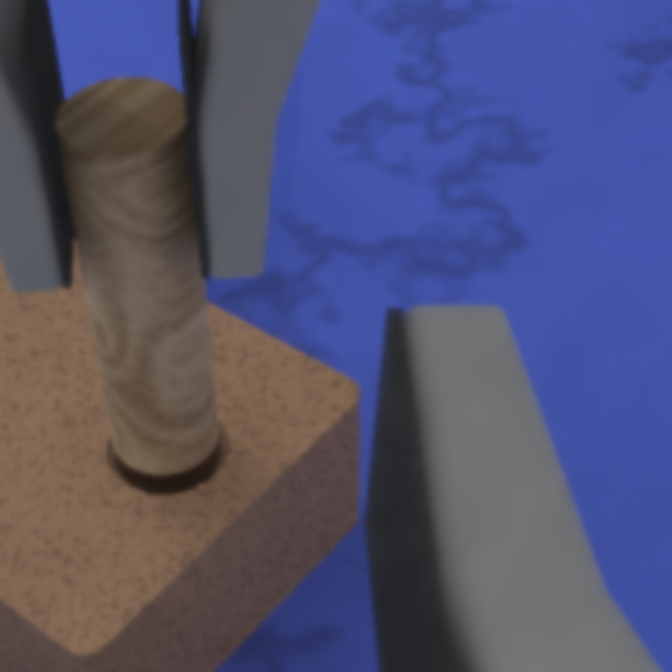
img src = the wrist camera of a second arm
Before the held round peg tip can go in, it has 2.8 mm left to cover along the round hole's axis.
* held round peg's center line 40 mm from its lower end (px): (132, 188)
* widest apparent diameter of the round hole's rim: 109 px
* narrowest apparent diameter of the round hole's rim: 81 px

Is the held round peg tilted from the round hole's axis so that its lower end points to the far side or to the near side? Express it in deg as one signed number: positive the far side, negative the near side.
0
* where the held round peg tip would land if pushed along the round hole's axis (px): (166, 447)
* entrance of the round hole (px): (167, 447)
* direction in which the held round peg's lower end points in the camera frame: [0.10, 0.69, 0.72]
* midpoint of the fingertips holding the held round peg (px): (137, 227)
